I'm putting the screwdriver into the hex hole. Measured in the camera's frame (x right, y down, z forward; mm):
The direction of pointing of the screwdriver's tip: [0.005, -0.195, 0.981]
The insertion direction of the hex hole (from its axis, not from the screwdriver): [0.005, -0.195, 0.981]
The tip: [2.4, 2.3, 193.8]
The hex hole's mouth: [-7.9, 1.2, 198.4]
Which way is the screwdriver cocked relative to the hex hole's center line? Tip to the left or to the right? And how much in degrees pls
0°
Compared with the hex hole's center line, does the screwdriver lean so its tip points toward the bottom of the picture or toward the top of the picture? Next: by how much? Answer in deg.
0°
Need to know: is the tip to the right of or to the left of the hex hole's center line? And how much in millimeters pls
right, 10.3 mm
